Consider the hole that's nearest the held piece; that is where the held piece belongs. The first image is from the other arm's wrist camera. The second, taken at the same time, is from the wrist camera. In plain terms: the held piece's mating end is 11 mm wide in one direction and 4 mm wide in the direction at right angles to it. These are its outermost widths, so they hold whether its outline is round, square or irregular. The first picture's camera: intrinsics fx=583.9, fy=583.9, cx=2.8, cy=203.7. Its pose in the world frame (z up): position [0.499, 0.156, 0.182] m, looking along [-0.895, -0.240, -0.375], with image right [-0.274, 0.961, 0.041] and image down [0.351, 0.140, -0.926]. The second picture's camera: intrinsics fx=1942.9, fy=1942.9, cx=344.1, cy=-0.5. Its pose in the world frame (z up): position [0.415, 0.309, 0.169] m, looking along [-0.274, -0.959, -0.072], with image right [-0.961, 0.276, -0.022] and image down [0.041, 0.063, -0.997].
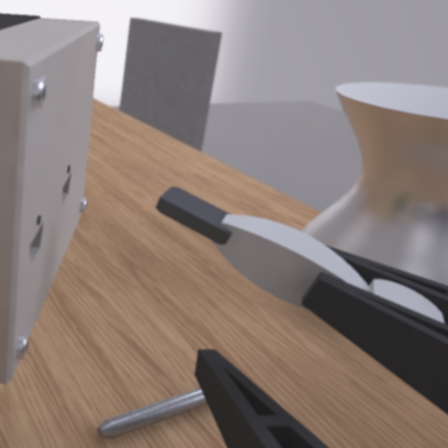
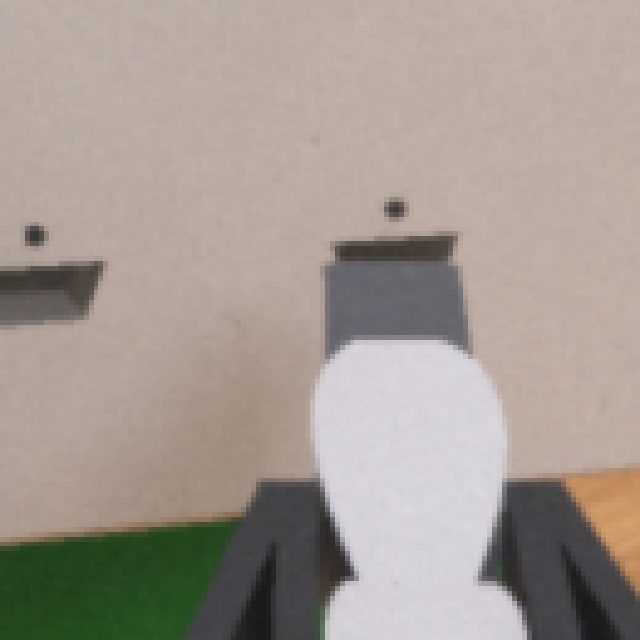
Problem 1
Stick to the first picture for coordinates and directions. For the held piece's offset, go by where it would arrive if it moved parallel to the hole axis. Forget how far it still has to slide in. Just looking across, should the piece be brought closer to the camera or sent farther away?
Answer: farther away
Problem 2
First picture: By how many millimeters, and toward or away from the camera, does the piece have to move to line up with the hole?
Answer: 8.7 mm away from the camera.
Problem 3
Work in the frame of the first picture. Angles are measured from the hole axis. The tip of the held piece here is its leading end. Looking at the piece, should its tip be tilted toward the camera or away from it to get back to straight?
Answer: toward
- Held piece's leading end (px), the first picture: [162, 197]
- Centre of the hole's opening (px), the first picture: [66, 189]
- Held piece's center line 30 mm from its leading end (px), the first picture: [291, 264]
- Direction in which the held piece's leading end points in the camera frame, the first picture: [-0.81, -0.47, 0.35]
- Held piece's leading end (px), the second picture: [390, 279]
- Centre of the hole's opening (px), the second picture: [395, 265]
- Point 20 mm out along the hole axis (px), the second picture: [466, 311]
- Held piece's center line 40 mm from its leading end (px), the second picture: [414, 585]
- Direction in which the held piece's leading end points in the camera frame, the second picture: [-0.02, -0.34, 0.94]
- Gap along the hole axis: 23.4 mm
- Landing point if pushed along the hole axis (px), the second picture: [315, 229]
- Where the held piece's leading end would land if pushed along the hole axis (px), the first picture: [61, 184]
